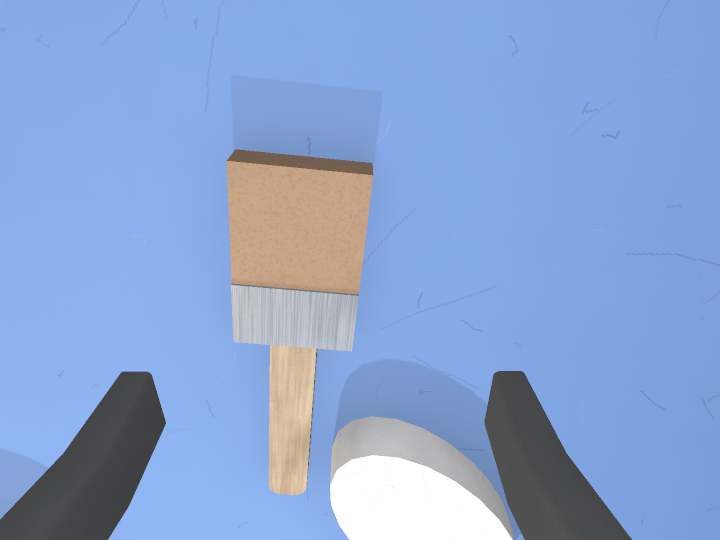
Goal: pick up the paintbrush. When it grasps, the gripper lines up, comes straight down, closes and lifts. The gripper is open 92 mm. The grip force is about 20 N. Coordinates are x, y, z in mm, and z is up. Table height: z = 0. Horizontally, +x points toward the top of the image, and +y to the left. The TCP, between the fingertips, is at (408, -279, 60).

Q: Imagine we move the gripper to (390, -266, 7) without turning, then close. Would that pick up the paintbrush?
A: Yes.

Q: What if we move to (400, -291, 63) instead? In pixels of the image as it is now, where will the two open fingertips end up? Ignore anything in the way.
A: (205, 429) and (531, 429)
